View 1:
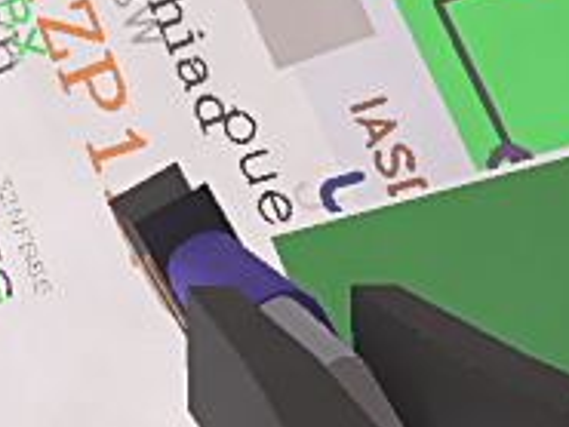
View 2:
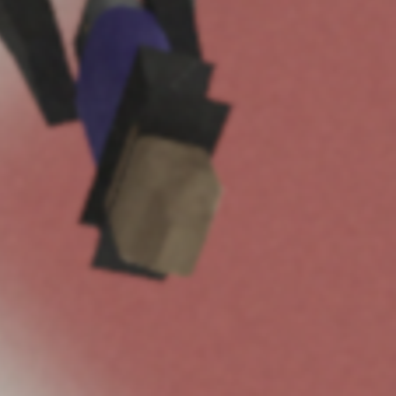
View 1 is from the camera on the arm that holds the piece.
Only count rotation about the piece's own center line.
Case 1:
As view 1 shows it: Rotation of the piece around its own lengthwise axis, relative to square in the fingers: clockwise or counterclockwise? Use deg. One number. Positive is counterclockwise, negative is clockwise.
30

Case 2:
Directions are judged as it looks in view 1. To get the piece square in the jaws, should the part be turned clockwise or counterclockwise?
clockwise
